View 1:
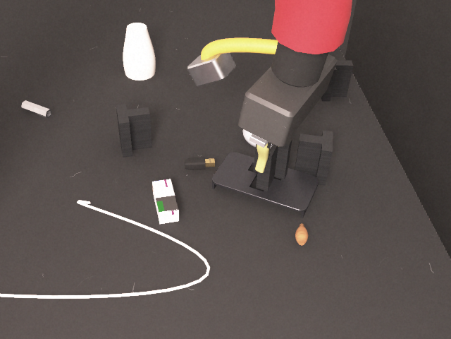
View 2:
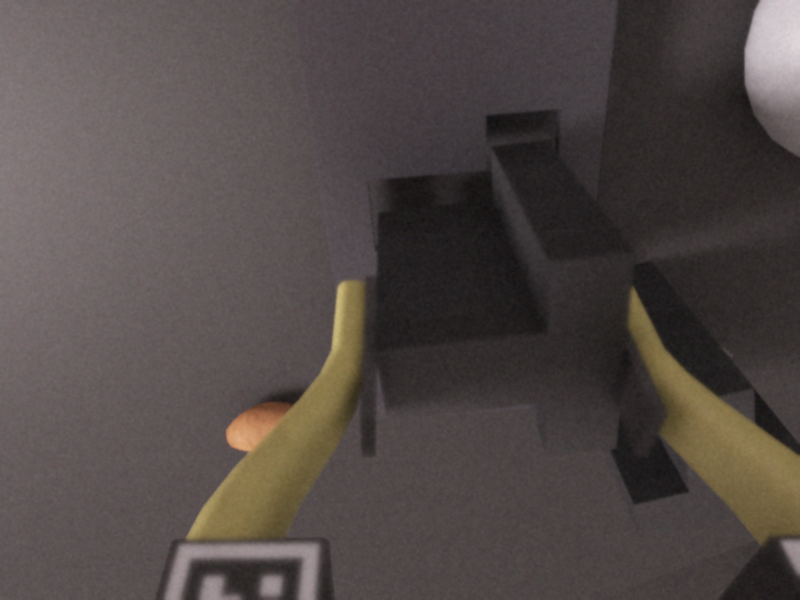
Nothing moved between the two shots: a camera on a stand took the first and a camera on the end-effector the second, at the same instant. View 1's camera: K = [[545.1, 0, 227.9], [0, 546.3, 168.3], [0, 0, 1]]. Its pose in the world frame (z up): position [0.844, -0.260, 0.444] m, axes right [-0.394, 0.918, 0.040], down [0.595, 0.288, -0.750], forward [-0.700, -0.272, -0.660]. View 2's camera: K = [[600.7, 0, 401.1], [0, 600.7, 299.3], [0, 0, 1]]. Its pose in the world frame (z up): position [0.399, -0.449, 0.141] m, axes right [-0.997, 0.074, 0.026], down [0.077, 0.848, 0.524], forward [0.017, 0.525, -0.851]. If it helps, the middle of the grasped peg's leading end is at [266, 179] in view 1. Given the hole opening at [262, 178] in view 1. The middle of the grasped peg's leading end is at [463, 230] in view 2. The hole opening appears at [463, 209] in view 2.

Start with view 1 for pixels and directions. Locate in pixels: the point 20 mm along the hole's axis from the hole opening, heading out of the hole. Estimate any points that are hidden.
[264, 165]
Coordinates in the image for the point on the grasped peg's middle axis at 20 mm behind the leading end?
[268, 166]
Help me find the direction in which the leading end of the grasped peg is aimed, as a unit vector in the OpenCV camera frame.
[-0.04, 0.75, 0.66]
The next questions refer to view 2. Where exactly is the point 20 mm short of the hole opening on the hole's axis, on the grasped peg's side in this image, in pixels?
[474, 249]
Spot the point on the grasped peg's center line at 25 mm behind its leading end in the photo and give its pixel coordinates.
[478, 285]
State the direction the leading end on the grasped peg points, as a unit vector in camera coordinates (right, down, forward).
[-0.03, -0.52, 0.85]
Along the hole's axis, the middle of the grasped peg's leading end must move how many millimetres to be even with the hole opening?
0.2 mm
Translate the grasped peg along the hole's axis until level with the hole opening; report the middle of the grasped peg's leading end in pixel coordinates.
[463, 230]
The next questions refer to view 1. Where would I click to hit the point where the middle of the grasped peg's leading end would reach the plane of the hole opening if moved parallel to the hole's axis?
[266, 179]
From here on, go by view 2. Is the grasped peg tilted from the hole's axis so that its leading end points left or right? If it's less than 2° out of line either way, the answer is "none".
none
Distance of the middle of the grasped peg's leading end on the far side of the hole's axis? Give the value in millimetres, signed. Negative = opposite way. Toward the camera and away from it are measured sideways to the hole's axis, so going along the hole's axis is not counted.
5.1
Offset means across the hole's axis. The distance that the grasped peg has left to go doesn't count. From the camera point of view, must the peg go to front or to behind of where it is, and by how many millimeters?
To front, 5.1 mm
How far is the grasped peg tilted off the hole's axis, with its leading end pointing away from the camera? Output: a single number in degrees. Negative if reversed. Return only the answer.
0
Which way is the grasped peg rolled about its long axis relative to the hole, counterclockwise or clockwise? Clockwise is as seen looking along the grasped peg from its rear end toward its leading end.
counterclockwise
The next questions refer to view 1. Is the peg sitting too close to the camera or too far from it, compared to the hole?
Too close
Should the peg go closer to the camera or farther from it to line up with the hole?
Farther
